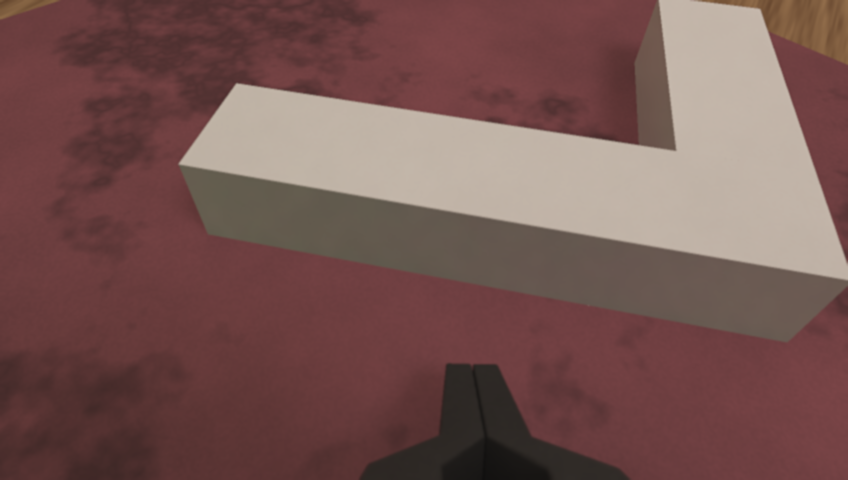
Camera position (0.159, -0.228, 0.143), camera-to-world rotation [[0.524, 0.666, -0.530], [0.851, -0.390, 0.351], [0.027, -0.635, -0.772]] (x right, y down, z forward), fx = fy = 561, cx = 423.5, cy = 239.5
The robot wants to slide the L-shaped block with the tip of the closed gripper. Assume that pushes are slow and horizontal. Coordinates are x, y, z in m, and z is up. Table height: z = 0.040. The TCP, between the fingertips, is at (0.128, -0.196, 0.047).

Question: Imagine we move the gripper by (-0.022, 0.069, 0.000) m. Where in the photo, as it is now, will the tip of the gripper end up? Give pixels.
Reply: (652, 187)

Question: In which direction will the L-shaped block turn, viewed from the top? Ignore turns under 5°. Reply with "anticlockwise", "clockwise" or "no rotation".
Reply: anticlockwise

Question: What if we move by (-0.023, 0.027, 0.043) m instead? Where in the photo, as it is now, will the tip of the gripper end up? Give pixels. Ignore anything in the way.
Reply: (549, 90)

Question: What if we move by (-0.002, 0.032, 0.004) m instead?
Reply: (600, 300)
